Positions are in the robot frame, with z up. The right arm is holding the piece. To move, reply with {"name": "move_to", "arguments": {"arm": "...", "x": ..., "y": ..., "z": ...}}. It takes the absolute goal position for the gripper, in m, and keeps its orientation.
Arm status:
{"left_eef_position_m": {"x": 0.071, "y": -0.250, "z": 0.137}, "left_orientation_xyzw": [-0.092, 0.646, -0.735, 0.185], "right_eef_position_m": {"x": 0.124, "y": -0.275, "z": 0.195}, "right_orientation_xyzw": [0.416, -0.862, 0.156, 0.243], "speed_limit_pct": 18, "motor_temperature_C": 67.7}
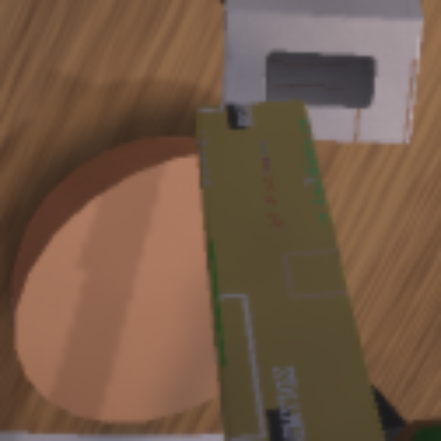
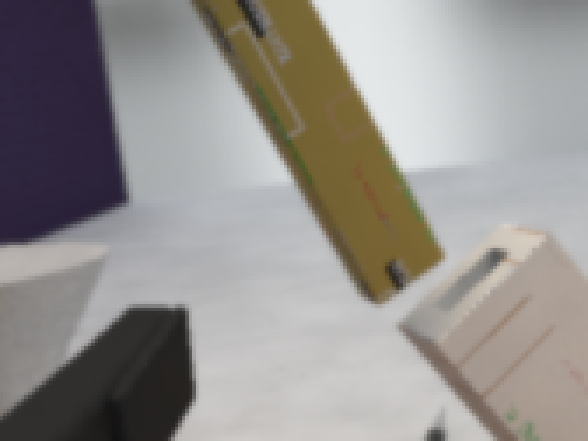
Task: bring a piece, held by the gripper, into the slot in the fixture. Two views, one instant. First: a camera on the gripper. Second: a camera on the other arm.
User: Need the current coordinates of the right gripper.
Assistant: {"x": 0.124, "y": -0.275, "z": 0.195}
